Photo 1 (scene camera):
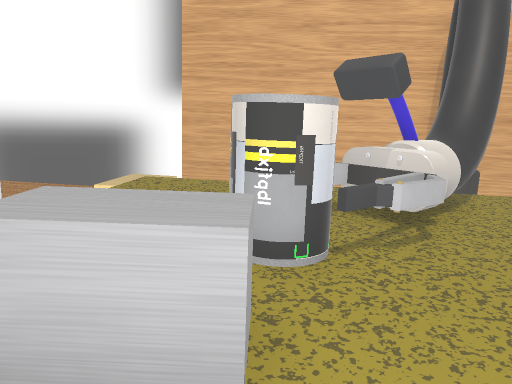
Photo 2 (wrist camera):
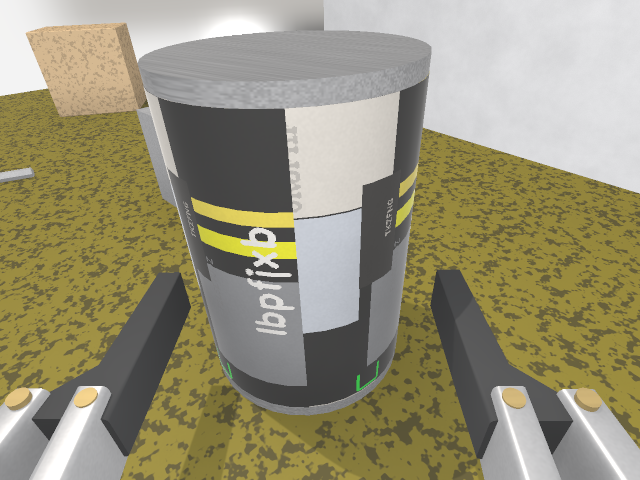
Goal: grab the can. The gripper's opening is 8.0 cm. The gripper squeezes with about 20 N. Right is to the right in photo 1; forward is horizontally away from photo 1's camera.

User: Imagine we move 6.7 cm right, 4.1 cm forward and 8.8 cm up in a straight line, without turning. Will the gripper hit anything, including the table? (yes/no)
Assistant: no
